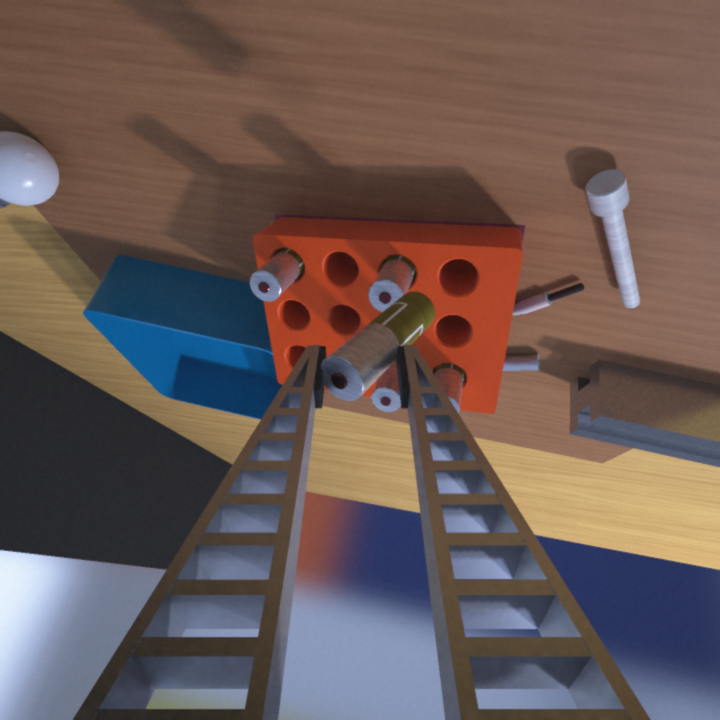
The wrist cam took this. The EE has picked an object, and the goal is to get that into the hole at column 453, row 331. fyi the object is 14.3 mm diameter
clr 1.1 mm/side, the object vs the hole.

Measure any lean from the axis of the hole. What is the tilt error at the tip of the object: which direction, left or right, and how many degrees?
Right, 16°
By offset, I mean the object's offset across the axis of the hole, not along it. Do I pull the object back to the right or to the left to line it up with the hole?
right
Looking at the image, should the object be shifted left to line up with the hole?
No
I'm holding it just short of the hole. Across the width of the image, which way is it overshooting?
To the left.
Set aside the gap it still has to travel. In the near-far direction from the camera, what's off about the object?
It's too near the camera.
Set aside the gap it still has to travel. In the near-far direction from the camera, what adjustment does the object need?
Move it farther from the camera.
